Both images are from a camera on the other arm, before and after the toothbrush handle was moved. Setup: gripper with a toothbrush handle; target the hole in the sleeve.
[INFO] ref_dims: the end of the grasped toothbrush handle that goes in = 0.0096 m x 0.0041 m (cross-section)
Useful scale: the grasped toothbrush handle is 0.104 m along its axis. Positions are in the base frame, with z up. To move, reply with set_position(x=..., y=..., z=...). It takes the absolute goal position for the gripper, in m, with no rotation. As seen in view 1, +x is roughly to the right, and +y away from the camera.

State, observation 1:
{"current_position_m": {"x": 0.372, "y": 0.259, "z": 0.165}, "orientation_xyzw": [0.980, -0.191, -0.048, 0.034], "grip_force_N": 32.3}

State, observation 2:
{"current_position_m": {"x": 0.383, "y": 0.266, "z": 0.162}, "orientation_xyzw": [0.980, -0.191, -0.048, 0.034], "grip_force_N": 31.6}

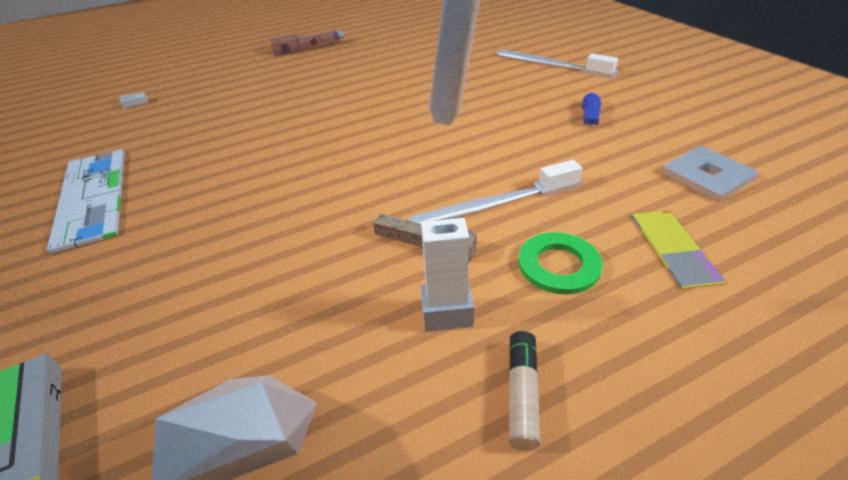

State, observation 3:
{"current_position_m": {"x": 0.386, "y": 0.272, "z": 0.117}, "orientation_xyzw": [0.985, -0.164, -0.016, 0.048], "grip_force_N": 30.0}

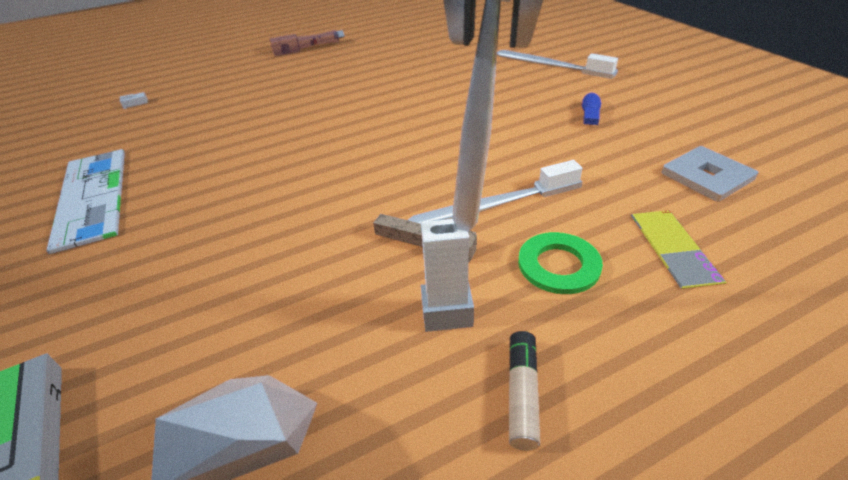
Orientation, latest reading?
[0.985, -0.164, -0.016, 0.048]
